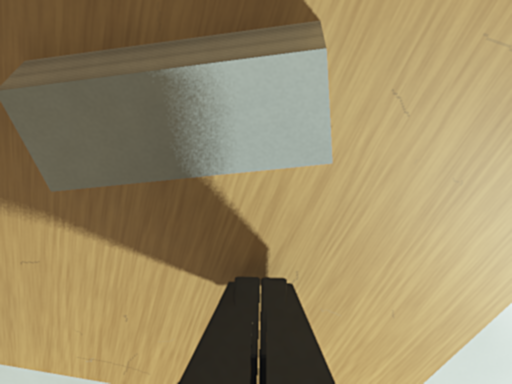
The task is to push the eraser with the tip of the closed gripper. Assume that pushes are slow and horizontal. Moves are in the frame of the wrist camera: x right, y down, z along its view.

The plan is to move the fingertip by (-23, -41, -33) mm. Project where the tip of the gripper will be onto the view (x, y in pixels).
(147, 129)

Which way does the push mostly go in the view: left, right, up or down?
up

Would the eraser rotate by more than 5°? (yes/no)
yes
